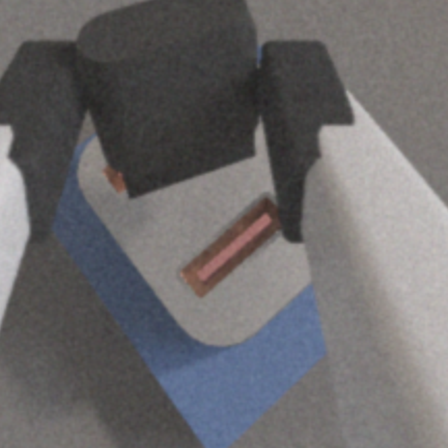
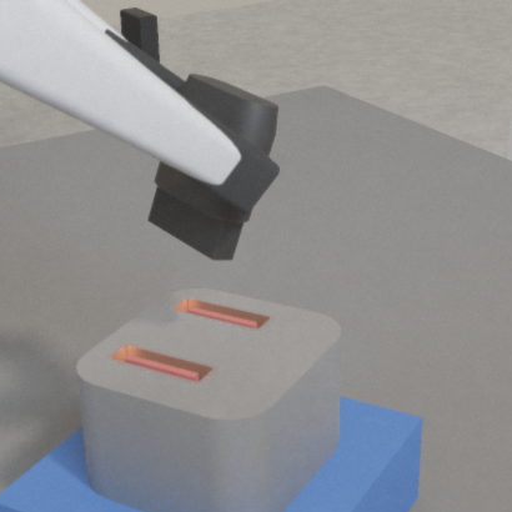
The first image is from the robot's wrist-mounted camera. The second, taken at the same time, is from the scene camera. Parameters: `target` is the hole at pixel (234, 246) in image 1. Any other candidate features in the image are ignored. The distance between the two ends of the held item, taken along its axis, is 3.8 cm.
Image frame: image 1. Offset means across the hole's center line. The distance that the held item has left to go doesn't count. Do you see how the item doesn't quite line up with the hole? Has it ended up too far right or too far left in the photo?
It's ended up too far left.
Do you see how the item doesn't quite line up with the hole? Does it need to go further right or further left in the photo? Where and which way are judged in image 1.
It needs to go further right.
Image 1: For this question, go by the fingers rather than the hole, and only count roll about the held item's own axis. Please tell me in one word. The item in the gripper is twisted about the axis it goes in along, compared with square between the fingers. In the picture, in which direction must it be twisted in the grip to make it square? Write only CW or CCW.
CW
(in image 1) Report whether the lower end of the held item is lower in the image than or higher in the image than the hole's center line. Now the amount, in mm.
higher, 11.6 mm
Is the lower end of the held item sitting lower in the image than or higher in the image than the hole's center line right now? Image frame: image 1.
higher
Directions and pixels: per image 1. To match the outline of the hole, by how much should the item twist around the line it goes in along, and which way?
Anticlockwise, 18°.
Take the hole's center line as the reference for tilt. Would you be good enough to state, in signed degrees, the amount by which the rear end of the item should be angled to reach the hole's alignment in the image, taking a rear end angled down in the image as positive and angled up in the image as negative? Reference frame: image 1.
+20°
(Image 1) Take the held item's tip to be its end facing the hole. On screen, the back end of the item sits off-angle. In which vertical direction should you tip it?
Down
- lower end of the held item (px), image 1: [188, 164]
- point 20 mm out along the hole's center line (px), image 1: [231, 231]
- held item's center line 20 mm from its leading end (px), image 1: [176, 98]
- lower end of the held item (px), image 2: [188, 240]
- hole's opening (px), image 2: [160, 363]
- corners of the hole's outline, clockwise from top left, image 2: [108, 358], [125, 345], [214, 368], [198, 382]
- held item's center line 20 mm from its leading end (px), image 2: [211, 163]
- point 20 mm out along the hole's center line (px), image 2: [155, 291]
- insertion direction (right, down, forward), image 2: [0.05, 0.89, 0.46]
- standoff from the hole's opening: 28.3 mm
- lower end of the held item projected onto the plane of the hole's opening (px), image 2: [194, 340]
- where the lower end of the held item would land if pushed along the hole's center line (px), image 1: [199, 195]
